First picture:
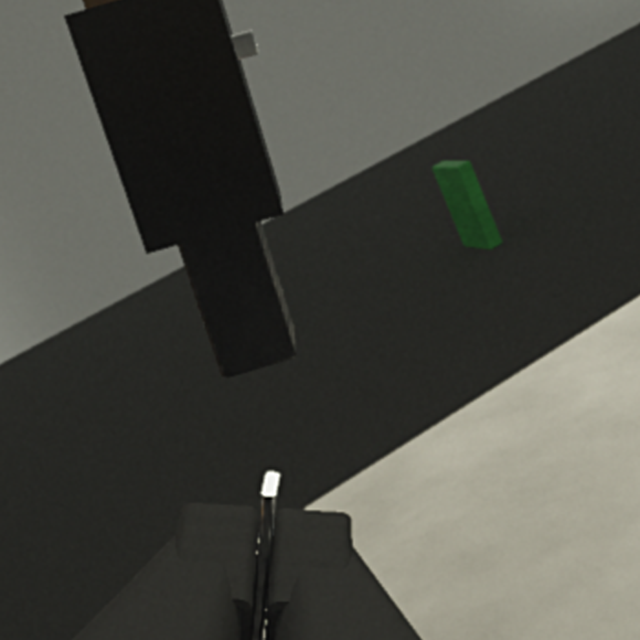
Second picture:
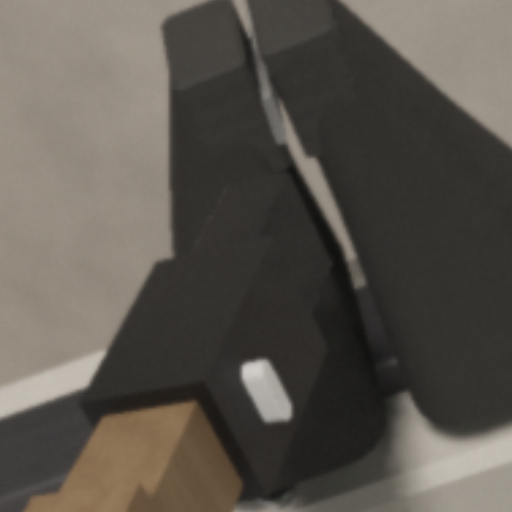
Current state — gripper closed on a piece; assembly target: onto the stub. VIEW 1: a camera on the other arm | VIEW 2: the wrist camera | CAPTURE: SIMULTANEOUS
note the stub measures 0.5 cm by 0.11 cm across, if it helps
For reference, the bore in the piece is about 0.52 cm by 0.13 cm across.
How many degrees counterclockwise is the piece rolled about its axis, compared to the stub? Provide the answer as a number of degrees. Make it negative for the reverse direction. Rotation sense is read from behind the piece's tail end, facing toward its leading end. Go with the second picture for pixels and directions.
+6
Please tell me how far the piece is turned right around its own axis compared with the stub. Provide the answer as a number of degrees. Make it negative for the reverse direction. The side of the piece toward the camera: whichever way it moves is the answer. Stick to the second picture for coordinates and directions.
-6
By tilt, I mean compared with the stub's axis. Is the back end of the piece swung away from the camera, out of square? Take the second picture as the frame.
Yes
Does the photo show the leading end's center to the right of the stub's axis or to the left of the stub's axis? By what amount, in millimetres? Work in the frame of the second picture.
Left, 1.4 mm
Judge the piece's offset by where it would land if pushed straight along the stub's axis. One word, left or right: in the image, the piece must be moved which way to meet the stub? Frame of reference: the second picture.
right
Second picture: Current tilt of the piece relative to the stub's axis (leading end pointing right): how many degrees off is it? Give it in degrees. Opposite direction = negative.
+21
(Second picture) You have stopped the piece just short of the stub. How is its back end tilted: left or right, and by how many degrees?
Left, 21°
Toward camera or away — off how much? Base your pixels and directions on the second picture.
3.3 mm away from the camera.
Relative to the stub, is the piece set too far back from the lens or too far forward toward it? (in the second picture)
Too far back from the lens, 3.3 mm.
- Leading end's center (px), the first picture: (259, 352)
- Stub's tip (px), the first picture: (270, 484)
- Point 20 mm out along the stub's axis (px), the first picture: (288, 279)
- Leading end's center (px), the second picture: (279, 224)
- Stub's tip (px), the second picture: (275, 121)
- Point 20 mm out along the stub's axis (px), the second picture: (295, 223)
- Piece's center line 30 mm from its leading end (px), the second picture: (176, 443)
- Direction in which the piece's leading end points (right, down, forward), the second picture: [0.29, -0.64, 0.71]
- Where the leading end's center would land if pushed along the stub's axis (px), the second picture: (266, 153)
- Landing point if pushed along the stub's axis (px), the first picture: (248, 496)
